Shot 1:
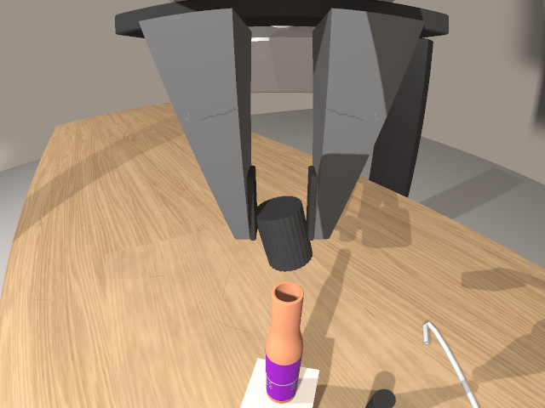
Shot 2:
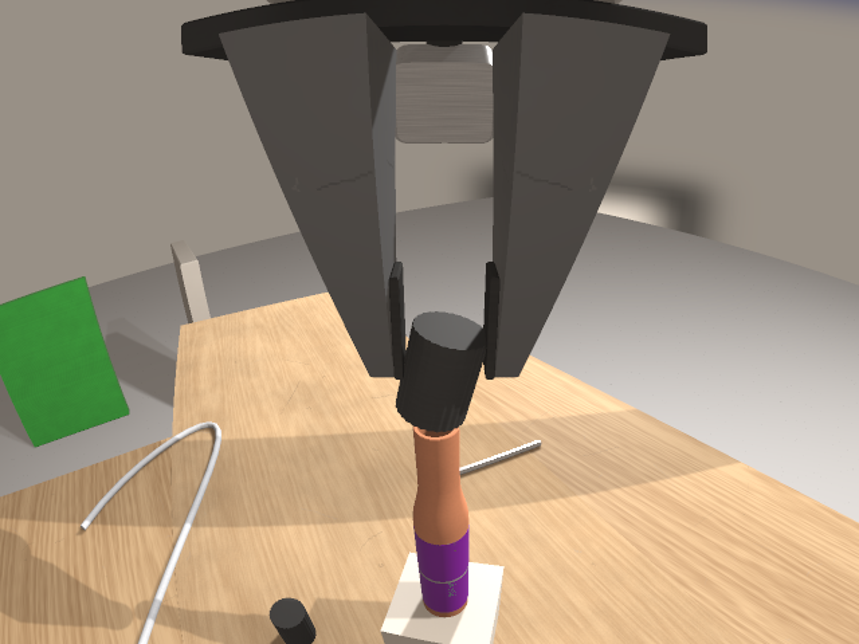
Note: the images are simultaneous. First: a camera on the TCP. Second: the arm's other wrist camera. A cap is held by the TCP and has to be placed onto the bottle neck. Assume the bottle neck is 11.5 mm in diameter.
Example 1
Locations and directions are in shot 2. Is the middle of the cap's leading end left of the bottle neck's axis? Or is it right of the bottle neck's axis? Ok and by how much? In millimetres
left, 1 mm
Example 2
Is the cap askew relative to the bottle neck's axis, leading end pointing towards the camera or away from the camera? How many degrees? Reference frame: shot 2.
away, 2°
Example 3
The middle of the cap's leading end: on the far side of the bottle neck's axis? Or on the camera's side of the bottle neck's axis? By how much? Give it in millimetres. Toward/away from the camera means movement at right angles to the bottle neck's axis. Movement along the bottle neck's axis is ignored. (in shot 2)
camera's side, 7 mm
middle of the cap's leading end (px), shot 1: (290, 256)
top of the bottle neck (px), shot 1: (287, 292)
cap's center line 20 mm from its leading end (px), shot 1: (277, 208)
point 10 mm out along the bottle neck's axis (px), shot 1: (289, 271)
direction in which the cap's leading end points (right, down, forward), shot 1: [0.22, 0.87, 0.45]
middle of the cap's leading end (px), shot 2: (430, 408)
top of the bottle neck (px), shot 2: (436, 425)
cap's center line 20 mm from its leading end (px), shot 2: (451, 330)
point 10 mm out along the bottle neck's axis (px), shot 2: (434, 391)
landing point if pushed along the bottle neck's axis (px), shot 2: (432, 444)
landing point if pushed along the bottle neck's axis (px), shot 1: (289, 278)
